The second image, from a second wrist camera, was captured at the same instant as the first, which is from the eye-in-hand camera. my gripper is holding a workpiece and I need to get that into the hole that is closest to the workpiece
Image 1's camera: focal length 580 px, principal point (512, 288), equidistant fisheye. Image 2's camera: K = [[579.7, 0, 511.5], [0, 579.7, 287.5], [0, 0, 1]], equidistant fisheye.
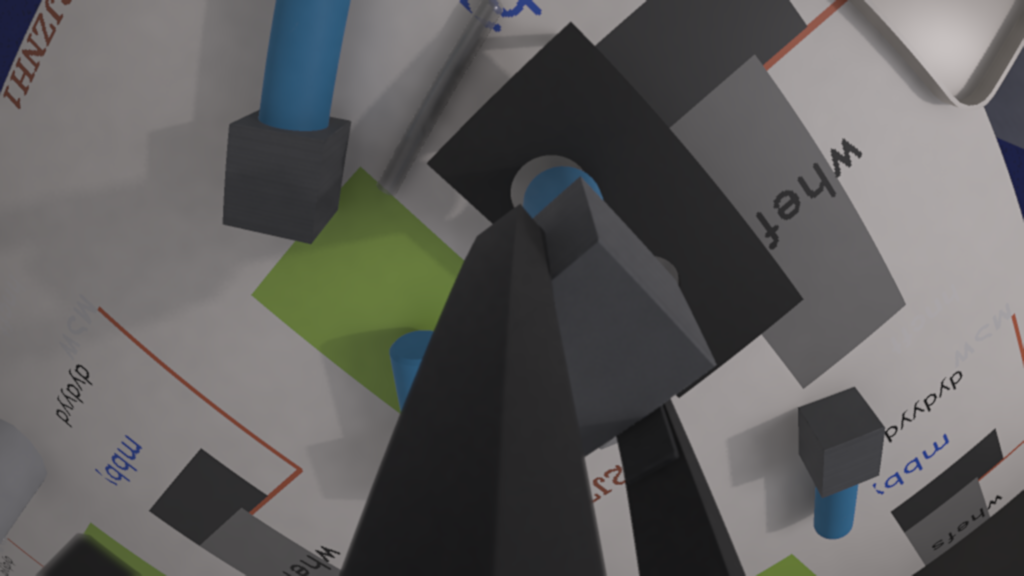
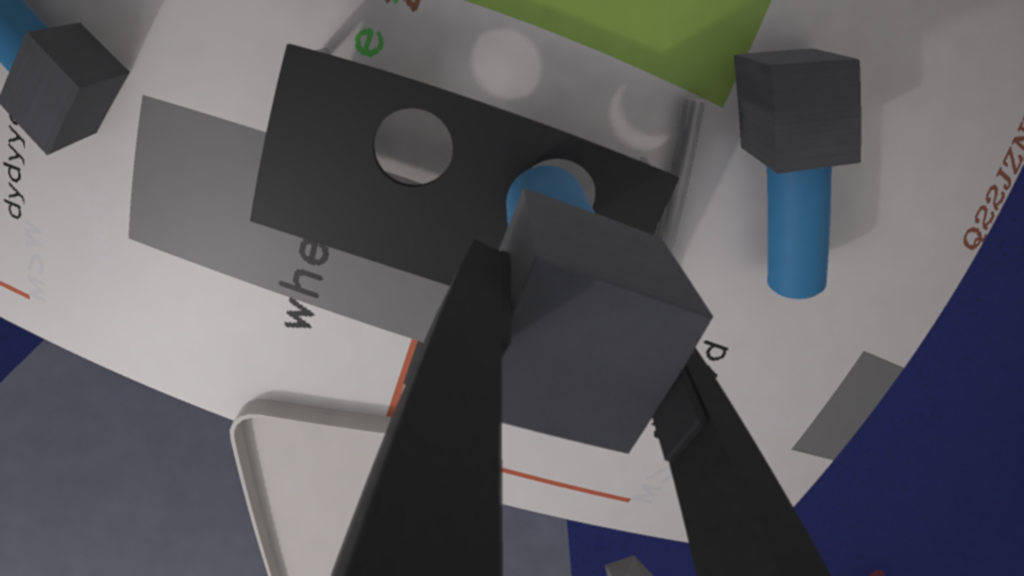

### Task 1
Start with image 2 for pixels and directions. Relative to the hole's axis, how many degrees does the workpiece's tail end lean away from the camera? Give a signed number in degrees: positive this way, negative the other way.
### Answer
0
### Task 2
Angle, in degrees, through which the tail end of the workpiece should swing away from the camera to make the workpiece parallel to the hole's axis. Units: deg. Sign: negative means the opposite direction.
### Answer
0
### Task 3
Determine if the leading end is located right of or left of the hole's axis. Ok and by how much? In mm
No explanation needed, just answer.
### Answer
left, 4.2 mm
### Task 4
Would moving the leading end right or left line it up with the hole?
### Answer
right
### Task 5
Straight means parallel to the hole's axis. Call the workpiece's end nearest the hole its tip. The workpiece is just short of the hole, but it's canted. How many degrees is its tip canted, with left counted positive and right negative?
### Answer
+2°
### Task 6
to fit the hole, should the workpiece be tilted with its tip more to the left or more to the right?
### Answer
right
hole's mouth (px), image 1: (550, 194)
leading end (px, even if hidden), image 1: (562, 202)
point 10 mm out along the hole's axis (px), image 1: (552, 202)
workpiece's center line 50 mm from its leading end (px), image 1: (571, 257)
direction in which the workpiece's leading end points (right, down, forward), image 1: [0.03, -0.45, 0.89]
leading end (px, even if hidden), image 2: (545, 201)
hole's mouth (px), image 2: (556, 197)
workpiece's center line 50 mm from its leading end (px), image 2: (560, 258)
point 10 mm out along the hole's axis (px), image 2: (558, 206)
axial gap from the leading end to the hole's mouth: 4.5 mm
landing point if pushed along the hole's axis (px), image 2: (544, 197)
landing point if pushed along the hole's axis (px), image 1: (561, 198)
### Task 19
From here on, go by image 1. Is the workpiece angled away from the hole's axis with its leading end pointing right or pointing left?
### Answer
right
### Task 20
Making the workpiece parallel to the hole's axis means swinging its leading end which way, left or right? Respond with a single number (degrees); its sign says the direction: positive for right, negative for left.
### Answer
-2
